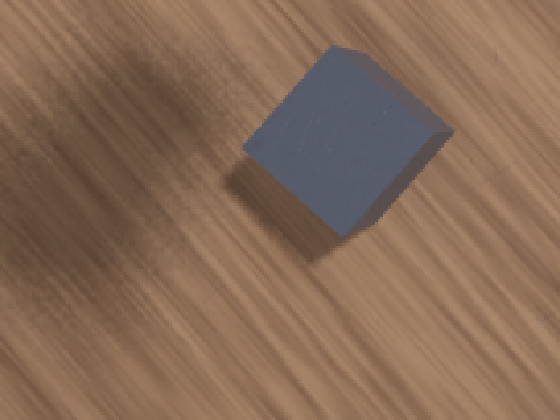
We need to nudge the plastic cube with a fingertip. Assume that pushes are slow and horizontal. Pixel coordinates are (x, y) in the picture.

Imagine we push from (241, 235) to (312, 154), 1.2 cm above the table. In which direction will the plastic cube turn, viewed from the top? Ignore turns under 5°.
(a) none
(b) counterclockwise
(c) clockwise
c
